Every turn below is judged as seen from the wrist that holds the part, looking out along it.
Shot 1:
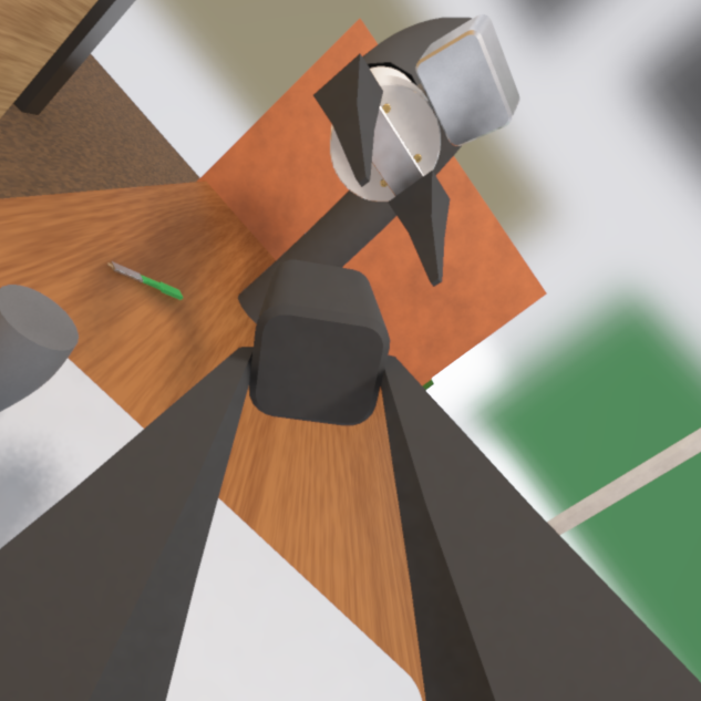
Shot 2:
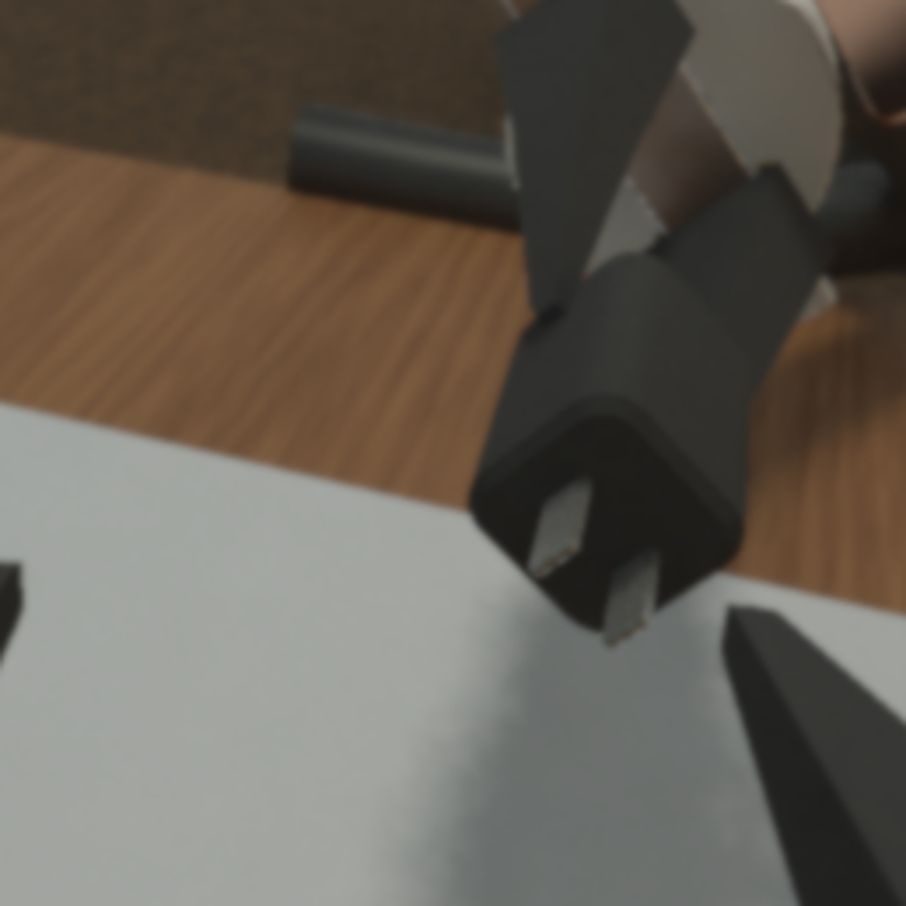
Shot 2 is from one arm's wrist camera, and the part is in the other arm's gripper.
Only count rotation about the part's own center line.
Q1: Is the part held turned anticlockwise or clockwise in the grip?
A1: Clockwise
